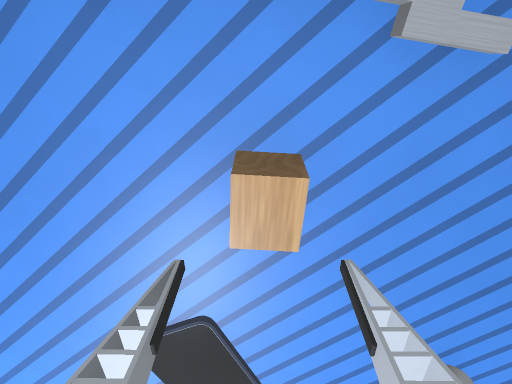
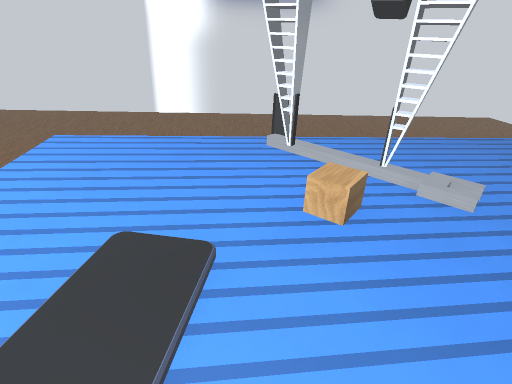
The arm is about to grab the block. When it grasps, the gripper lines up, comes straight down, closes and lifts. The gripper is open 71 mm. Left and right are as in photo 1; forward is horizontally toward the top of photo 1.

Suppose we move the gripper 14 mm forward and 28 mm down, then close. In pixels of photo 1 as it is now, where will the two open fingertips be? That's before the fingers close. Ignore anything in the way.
(195, 207) and (331, 207)

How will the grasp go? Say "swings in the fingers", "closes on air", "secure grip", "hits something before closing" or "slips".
secure grip
